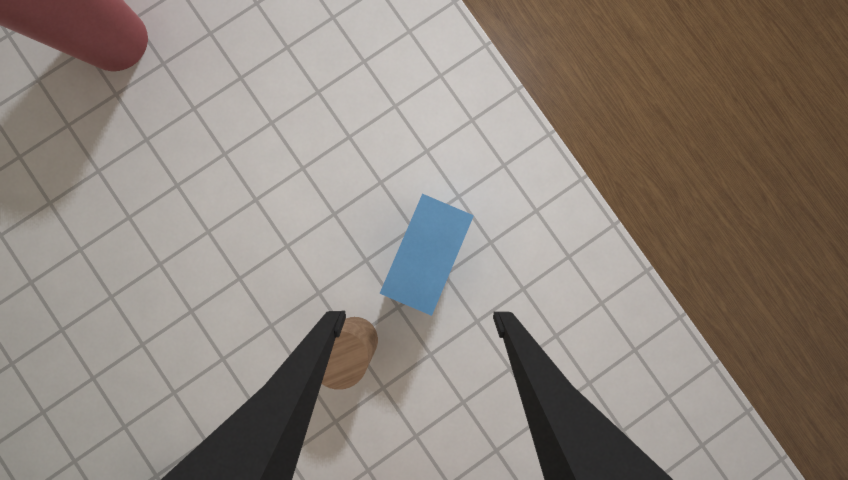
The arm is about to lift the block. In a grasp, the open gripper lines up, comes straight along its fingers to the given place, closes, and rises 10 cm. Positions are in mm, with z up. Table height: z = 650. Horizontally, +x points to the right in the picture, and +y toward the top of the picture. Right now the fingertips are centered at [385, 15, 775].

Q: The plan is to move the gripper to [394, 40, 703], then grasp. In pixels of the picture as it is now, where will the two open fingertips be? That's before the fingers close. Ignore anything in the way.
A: [382, 258] and [482, 258]

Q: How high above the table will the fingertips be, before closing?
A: 53 mm

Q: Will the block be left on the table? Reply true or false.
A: false

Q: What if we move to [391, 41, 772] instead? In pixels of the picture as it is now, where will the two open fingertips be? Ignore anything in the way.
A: [359, 258] and [502, 259]

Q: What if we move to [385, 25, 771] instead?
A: [348, 291] and [492, 291]
